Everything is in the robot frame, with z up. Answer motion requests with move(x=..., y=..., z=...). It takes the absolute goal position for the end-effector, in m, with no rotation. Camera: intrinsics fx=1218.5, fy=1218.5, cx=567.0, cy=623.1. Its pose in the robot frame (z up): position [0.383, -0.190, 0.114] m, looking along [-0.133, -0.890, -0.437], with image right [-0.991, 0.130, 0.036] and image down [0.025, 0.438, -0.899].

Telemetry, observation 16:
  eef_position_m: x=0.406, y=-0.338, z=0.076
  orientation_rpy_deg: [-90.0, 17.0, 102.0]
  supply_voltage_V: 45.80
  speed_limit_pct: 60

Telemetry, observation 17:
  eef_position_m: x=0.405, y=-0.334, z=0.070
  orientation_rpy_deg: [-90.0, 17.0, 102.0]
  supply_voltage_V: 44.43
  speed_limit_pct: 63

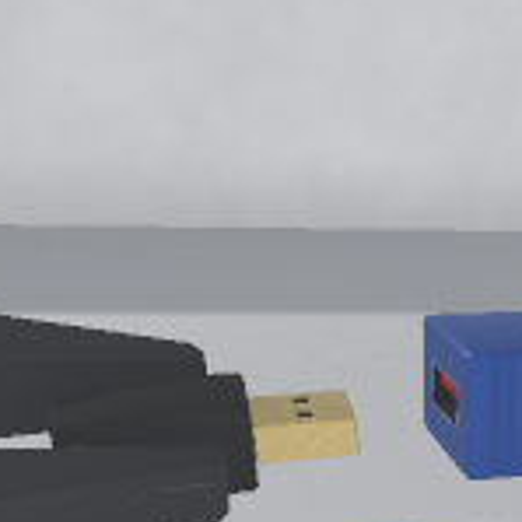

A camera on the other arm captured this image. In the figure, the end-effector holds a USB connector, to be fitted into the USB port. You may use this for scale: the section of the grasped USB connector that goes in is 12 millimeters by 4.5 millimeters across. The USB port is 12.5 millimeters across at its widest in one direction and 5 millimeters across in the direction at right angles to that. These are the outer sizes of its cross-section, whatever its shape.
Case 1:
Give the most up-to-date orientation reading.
[-90.0, 17.0, 102.0]
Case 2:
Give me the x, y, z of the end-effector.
x=0.405, y=-0.334, z=0.070
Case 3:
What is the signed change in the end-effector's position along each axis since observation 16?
x=-0.001, y=0.004, z=-0.006
